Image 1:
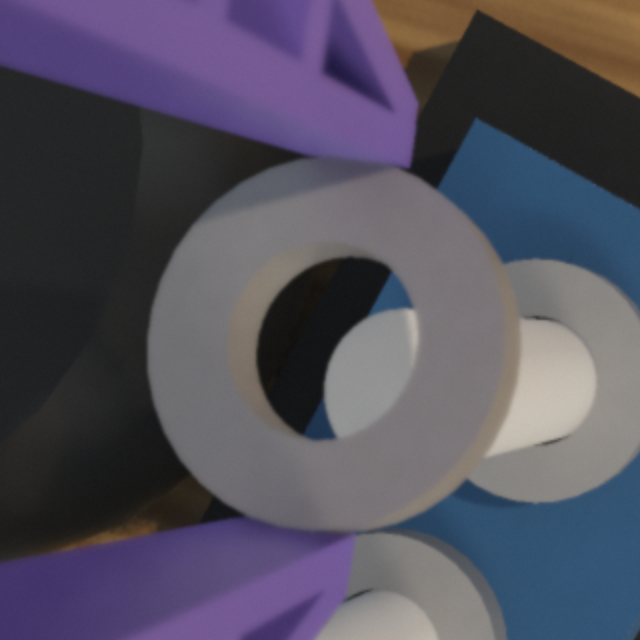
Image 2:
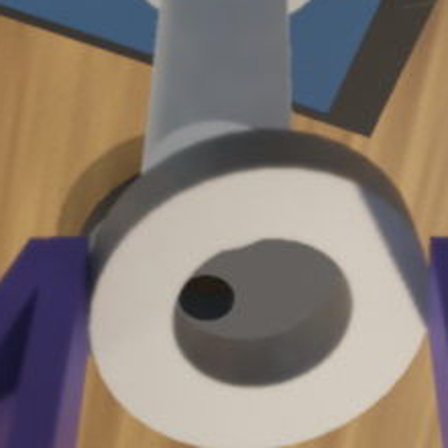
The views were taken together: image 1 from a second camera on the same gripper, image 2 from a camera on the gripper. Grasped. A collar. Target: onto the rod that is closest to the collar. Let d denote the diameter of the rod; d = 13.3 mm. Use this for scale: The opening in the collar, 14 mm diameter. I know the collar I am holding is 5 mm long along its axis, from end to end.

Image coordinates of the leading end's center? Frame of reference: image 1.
[345, 350]

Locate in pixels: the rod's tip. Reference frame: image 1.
[402, 392]

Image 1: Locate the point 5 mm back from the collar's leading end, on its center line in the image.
[322, 341]

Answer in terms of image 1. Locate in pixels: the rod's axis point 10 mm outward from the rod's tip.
[360, 396]

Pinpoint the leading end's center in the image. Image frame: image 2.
[253, 267]

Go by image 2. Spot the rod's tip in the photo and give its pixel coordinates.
[217, 186]

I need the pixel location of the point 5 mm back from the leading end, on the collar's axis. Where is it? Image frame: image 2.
[262, 311]

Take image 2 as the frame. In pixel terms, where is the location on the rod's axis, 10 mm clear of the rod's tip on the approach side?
[214, 265]

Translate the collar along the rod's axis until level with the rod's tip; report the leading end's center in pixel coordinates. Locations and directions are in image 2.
[254, 175]

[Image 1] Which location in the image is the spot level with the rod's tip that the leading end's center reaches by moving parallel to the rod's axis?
[395, 350]

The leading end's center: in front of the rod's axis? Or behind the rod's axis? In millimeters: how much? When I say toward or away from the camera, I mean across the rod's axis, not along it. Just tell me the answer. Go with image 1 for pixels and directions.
0 mm

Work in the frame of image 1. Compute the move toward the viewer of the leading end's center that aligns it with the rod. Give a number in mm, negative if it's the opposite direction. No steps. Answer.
0

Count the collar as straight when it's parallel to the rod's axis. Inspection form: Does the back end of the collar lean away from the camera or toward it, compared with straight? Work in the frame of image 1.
The back end leans 2° toward the camera.

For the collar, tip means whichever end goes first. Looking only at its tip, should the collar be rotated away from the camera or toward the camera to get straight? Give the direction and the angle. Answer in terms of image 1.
Toward the camera, 2°

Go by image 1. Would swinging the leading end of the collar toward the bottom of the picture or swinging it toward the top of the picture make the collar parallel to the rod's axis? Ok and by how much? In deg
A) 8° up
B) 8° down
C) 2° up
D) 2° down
A

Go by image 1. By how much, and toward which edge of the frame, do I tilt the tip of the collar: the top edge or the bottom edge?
8° toward the top edge

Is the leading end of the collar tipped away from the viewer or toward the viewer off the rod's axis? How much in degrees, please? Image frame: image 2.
0°
